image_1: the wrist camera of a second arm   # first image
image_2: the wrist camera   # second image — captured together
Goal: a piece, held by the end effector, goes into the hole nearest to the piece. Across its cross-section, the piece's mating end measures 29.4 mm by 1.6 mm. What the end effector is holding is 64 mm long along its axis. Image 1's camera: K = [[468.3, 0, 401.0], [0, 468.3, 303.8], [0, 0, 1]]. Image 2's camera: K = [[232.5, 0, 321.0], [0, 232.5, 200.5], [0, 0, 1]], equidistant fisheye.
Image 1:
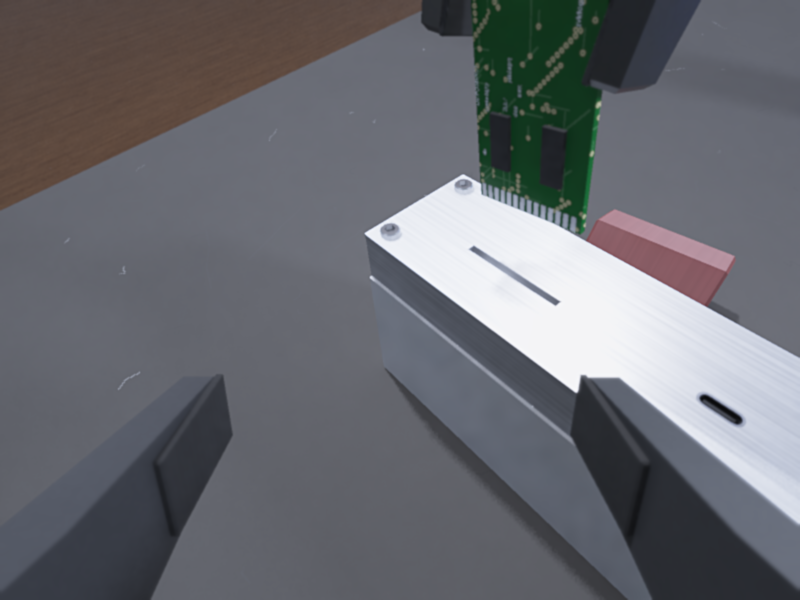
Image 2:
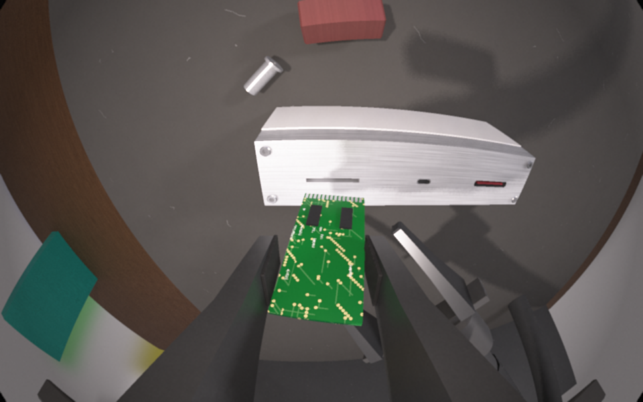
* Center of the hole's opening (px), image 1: [512, 273]
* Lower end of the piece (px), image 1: [528, 212]
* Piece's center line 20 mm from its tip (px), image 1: [530, 132]
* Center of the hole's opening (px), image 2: [332, 180]
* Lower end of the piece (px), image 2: [334, 196]
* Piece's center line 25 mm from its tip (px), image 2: [328, 232]
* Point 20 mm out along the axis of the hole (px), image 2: [334, 201]
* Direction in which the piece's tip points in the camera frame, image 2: [0.14, -0.61, 0.78]
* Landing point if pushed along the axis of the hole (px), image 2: [332, 176]
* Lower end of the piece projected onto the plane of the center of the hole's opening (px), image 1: [518, 269]
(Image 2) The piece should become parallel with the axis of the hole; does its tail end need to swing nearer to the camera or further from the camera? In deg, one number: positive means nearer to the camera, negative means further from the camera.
+0.1
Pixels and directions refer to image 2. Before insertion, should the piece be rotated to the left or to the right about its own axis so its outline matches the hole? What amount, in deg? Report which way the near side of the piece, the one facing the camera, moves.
0.0°
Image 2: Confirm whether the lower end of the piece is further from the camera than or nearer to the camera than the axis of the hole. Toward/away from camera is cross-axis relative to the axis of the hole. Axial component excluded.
Nearer
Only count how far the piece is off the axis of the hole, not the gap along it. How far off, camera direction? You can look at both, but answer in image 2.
2.6 mm too close to the camera.
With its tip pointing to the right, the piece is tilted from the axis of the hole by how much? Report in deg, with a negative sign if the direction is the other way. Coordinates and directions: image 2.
+7.9
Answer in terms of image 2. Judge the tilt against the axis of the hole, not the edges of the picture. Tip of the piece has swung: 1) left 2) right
2
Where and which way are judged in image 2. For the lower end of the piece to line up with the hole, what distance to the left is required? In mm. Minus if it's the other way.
+0.3
